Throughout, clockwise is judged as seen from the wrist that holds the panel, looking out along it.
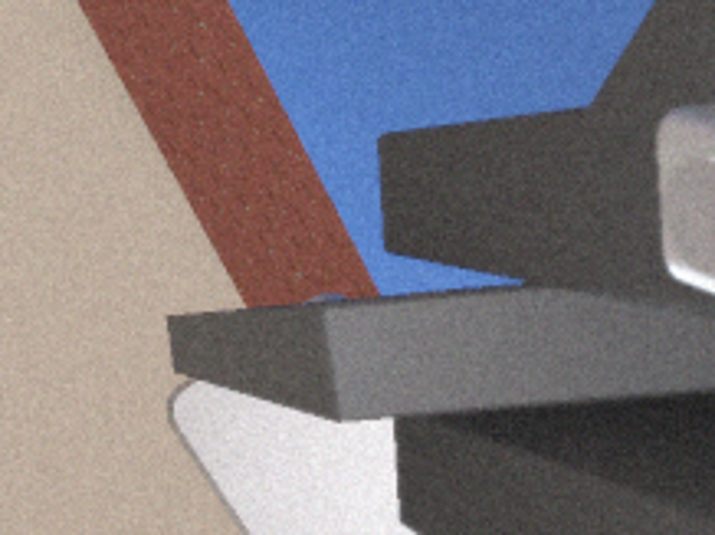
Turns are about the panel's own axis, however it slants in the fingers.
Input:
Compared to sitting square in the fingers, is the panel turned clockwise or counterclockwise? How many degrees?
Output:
4° counterclockwise
